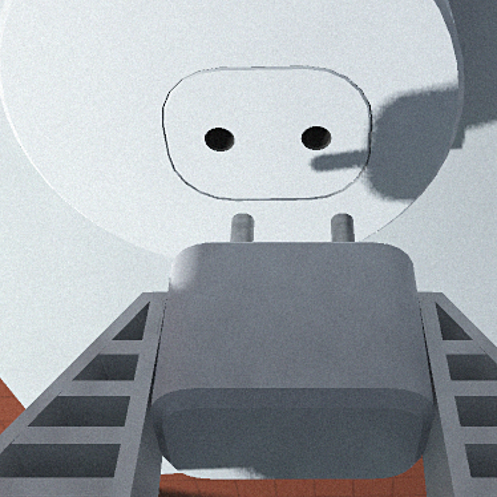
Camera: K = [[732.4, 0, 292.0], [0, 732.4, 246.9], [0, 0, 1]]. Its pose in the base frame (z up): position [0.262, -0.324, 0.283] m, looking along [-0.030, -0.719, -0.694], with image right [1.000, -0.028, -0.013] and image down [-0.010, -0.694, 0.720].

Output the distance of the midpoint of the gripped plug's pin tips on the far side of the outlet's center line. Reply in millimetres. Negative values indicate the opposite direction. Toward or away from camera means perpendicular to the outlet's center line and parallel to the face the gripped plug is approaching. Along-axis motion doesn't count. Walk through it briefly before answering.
Tip at (292, 219), outlet at (267, 139)
Gap along the axis ≈ 13.3 mm
Pushed straight in, it lands at (293, 174)
Its miss has a component of 34.2 px further from the camera
Scale that way ≈ 3.9 px/mm
Offset = 34.2 / 3.9 = 8.8 mm
=> 8.8
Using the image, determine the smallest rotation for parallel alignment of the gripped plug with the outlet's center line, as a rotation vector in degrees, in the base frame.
[-1, -1, 0]
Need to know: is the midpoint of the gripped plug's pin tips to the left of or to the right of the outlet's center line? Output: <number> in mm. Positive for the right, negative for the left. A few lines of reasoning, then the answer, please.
Tip at (292, 219), outlet at (267, 139)
Gap along the axis ≈ 13.3 mm
Pushed straight in, it lands at (293, 174)
Its miss has a component of 26.8 px to the right
Scale that way ≈ 4.99 px/mm
Offset = 26.8 / 4.99 = 5.4 mm
=> 5.4
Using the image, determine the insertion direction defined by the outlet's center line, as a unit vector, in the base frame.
[0.00, 0.00, -1.00]
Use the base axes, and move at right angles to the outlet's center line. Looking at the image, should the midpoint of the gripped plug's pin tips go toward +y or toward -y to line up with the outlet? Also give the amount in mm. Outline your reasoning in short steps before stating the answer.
Move to the right ≈ -5.4 mm, along [1.00, -0.07, 0.00]
Move further from the camera ≈ -8.8 mm, along [-0.07, -1.00, 0.00]
y: -5.4 × -0.07 + -8.8 × -1.0 = 9.2 mm
=> +y, 9.2 mm
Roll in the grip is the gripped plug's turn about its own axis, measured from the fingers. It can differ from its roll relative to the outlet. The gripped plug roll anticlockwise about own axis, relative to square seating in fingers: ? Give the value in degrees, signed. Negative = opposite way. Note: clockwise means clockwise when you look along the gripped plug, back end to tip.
0
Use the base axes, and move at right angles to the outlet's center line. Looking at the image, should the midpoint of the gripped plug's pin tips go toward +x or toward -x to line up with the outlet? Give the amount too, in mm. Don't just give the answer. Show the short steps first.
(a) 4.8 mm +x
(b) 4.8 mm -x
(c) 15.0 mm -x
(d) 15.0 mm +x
Move to the right ≈ -5.4 mm, along [1.00, -0.07, 0.00]
Move further from the camera ≈ -8.8 mm, along [-0.07, -1.00, 0.00]
x: -5.4 × 1.0 + -8.8 × -0.07 = -4.8 mm
=> b
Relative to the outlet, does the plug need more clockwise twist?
No.
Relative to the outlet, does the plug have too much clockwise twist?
Yes.
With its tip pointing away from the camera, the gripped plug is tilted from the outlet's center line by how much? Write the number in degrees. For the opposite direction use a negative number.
-1
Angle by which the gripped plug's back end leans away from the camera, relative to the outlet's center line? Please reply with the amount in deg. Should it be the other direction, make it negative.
1
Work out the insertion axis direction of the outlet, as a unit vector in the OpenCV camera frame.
[0.01, -0.72, 0.69]
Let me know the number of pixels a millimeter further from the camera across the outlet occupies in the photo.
4.1
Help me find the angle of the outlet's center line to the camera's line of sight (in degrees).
38 degrees
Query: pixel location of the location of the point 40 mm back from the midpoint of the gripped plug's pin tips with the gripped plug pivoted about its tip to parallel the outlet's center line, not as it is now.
(289, 398)
